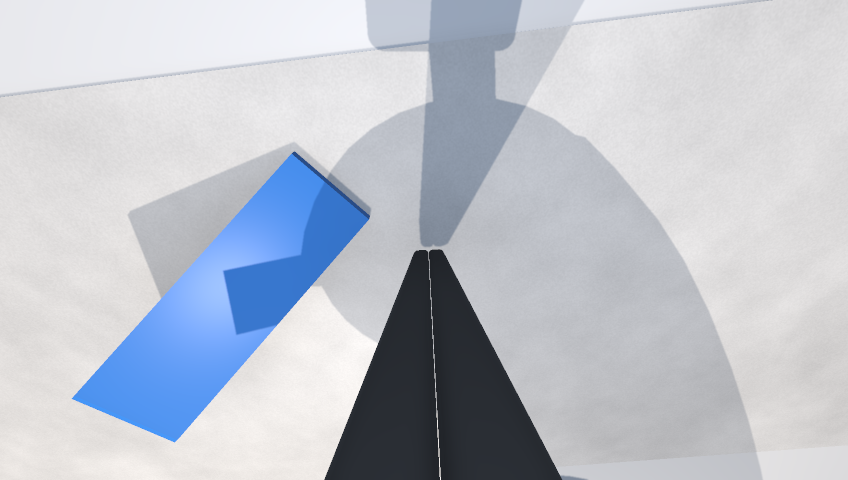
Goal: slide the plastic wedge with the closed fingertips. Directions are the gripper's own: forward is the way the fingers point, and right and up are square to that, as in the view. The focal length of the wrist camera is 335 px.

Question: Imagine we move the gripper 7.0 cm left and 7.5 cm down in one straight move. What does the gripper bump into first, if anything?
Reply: Nothing

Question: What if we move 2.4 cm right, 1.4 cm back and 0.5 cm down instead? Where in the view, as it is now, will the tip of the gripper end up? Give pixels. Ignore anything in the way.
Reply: [503, 293]

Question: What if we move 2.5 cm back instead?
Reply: [431, 306]
